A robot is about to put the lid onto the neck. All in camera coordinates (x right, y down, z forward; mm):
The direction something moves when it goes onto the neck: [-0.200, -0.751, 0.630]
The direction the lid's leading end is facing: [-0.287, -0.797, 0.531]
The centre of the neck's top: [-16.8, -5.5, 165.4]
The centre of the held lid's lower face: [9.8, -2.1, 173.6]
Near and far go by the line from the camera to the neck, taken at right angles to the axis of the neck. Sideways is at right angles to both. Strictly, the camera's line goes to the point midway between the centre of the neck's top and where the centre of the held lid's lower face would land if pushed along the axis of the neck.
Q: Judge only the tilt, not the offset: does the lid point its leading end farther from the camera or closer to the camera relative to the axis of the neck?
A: closer
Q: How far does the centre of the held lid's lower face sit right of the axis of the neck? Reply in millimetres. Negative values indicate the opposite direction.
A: 25.1
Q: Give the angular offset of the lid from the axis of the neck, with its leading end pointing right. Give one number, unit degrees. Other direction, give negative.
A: -4
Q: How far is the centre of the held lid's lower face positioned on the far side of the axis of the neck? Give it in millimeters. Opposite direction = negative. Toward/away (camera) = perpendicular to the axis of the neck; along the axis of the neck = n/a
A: 12.3
